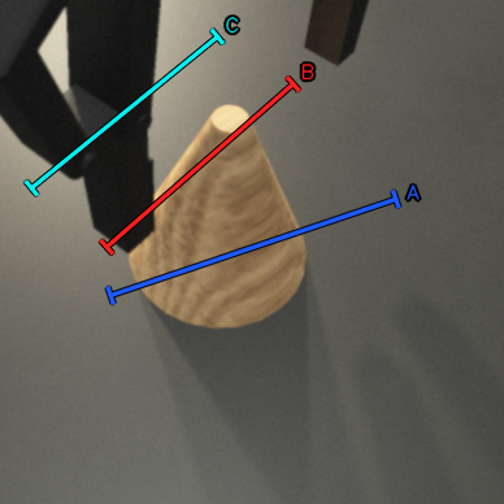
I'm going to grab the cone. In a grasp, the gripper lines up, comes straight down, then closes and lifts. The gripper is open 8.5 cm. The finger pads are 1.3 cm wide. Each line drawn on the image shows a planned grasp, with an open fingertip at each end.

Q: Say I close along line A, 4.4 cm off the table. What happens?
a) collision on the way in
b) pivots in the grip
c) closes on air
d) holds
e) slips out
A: c
